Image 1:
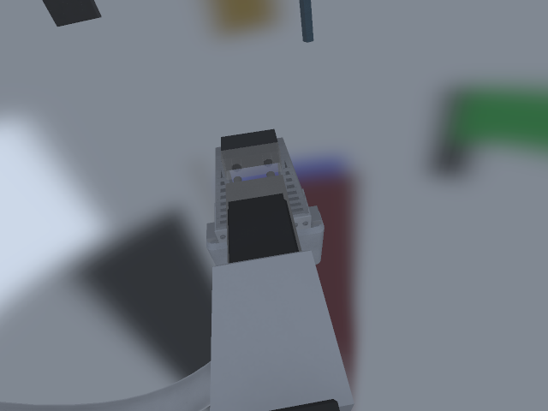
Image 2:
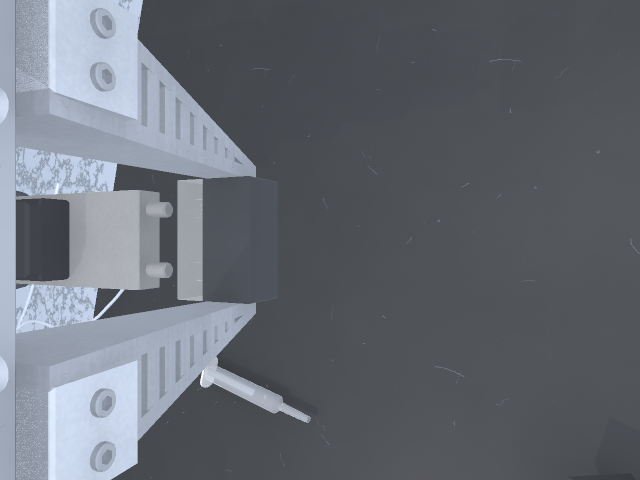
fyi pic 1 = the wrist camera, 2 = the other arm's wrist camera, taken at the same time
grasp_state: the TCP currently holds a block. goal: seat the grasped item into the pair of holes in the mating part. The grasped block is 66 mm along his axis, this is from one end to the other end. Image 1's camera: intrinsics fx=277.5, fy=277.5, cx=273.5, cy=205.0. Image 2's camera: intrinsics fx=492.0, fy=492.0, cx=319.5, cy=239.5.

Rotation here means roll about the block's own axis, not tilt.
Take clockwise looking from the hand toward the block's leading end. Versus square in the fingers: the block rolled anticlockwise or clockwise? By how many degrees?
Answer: 0 degrees
